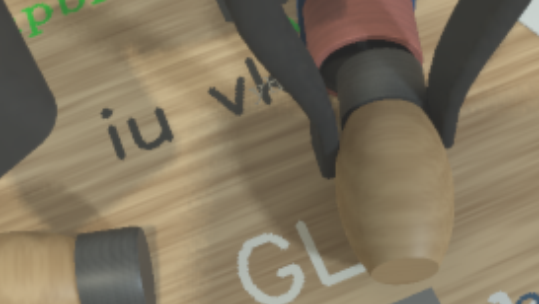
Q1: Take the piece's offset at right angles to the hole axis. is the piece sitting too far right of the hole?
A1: yes
